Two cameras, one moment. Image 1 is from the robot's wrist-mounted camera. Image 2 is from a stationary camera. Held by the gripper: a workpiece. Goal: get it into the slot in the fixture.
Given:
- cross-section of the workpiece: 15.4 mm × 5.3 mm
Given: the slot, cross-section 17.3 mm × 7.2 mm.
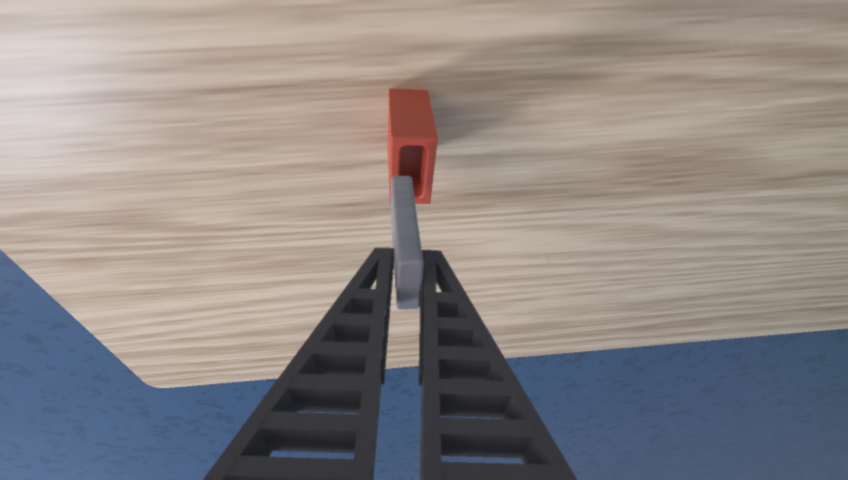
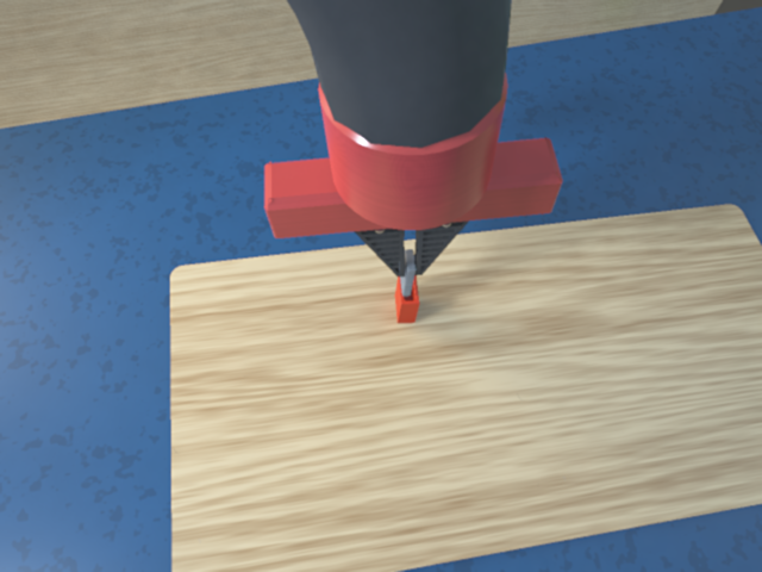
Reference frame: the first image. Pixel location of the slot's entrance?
[412, 173]
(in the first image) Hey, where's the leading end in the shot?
[400, 199]
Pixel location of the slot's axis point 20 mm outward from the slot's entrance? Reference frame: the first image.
[417, 221]
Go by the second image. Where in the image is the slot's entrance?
[408, 289]
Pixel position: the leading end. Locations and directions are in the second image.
[405, 285]
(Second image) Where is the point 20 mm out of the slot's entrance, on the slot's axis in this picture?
[412, 273]
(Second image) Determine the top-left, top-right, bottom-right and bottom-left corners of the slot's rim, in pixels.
[402, 277], [413, 277], [415, 300], [404, 300]
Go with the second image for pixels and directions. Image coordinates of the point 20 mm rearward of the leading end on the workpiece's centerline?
[408, 269]
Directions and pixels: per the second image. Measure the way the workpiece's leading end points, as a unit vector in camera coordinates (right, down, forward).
[-0.07, 0.51, 0.86]
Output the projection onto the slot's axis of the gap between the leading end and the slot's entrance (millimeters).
9
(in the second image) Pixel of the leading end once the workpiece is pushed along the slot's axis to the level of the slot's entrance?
[403, 292]
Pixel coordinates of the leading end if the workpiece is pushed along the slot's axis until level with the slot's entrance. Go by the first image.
[399, 180]
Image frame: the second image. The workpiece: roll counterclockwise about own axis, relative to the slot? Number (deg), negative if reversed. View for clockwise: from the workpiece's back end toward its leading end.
1
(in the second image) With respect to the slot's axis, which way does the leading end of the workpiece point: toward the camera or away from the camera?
toward
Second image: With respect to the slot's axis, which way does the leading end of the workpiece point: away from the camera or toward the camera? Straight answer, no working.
toward
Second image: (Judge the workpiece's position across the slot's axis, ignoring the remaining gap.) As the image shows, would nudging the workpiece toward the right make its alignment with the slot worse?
No
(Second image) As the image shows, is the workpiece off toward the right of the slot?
No
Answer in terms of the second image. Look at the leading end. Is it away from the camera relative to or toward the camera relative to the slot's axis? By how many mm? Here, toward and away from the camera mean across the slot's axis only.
3 mm toward
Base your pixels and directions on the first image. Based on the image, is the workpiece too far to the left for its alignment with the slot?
Yes
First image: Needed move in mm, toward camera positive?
2 mm
